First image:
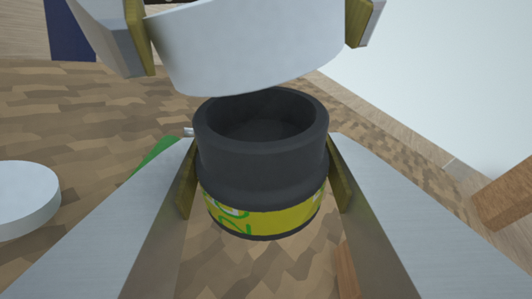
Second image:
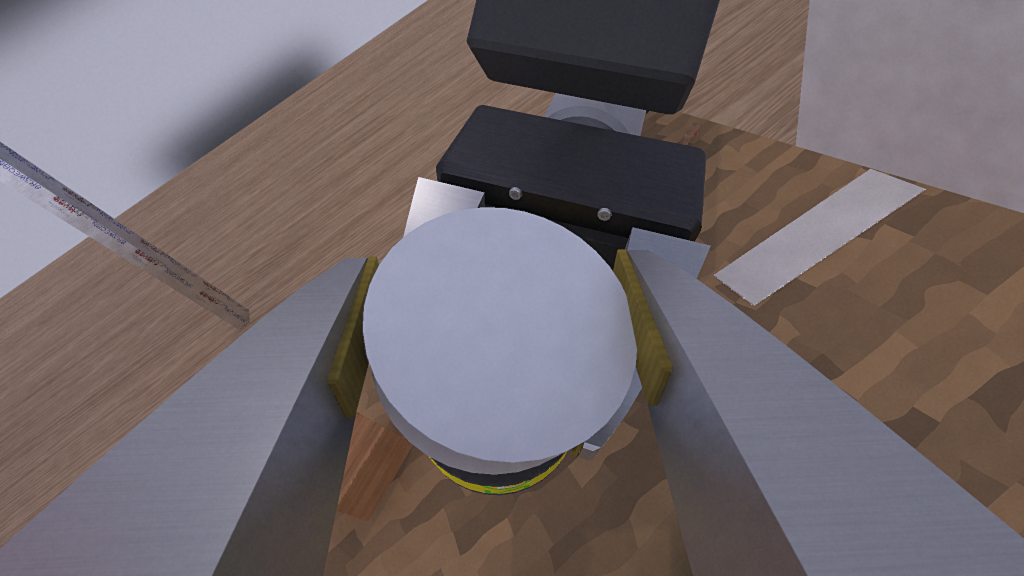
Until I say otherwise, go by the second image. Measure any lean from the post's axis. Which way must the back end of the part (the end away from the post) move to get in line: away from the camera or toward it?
Away from the camera
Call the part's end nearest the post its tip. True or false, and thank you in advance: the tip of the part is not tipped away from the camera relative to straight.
False
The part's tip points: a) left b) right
a
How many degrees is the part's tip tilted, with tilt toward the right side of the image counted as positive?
-11°
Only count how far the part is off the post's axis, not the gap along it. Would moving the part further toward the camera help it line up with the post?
No
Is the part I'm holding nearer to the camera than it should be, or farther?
It's nearer than it should be.
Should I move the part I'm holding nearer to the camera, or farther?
I should move it farther.
